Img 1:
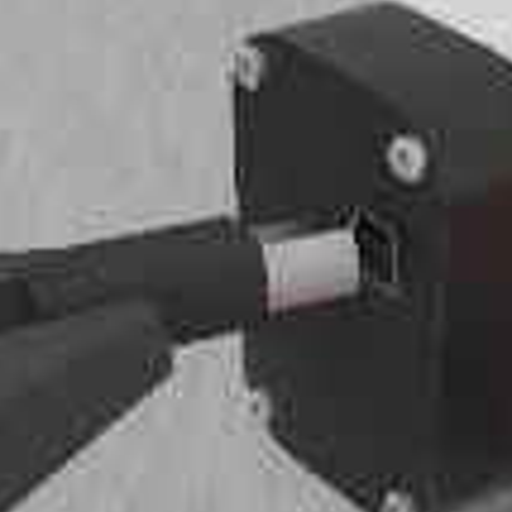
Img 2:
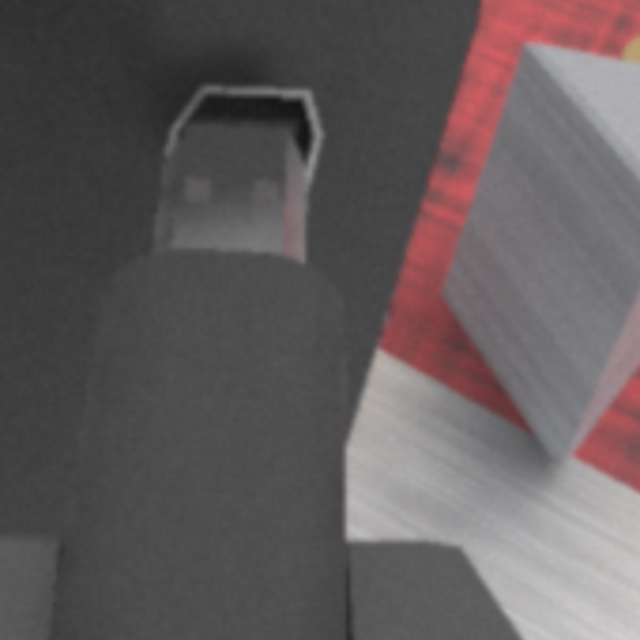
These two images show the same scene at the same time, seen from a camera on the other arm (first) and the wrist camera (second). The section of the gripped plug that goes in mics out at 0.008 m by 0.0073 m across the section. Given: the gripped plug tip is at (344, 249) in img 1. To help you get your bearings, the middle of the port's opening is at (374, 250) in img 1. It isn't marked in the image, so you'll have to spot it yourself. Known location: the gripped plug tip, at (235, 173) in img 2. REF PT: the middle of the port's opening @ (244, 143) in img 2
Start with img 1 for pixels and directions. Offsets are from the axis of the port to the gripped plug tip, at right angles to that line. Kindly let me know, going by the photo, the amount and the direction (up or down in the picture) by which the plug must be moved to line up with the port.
Down, 1.3 mm

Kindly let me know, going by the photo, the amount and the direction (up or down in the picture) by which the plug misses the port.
Up, 1.3 mm

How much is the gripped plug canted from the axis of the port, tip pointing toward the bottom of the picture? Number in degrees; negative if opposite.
7

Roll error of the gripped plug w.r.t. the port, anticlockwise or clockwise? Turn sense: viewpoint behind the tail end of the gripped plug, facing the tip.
Anticlockwise

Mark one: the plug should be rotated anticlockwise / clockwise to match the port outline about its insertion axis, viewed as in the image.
clockwise

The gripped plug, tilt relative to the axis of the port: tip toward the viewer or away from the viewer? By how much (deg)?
9° toward

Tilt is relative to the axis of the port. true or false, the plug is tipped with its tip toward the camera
true
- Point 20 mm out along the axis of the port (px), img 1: (228, 302)
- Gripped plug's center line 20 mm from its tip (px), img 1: (179, 285)
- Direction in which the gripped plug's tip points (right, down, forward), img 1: [0.84, -0.24, 0.49]
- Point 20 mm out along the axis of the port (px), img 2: (301, 412)
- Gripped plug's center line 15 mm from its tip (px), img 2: (220, 372)
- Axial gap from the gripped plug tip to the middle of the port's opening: 3.4 mm
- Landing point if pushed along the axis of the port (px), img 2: (227, 133)
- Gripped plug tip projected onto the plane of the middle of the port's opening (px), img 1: (367, 241)
